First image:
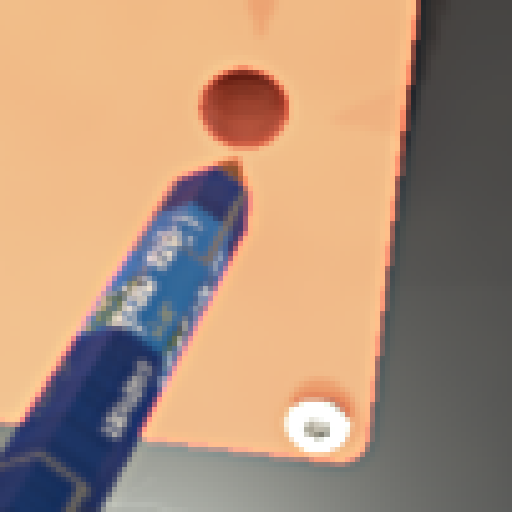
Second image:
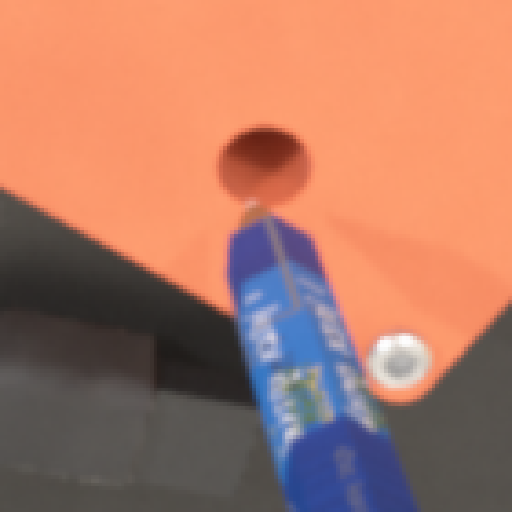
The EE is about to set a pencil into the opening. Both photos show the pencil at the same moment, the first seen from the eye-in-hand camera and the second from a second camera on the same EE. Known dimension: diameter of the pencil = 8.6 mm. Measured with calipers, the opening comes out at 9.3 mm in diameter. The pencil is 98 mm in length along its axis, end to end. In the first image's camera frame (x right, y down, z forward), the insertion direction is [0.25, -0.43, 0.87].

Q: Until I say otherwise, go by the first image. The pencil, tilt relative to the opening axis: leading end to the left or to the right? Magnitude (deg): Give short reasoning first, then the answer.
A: Leading end at x=236, y=160
50 mm back along its center line: x=94, y=407
If it were straight, that would be at x=189, y=436
The difference has a component of 98.8 px to the left
At about 12.92 px/mm, that's 98.8 / 12.92 = 7.6 mm
Its rear end leans asin(7.6 / 50) = 9° that way, so its leading end points to the right
Answer: Right, 9 degrees
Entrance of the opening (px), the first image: x=243, y=108
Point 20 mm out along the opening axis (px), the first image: x=229, y=194
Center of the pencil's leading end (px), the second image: x=251, y=204
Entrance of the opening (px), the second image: x=264, y=167
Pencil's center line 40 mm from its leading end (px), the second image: x=327, y=436
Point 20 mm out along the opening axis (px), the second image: x=273, y=283
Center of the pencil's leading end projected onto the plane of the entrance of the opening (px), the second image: x=248, y=158
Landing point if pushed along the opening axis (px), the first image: x=242, y=125
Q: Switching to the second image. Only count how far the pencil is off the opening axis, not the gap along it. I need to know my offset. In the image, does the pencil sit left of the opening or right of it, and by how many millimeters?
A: Left of it, 1.5 mm
